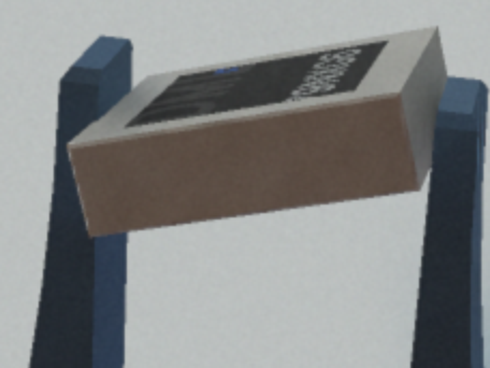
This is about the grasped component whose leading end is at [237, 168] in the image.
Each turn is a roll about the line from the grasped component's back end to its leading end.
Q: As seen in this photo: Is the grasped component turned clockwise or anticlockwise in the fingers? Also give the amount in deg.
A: Anticlockwise, 17°

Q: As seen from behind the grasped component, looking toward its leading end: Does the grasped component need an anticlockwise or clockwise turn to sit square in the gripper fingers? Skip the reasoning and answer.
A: Anticlockwise
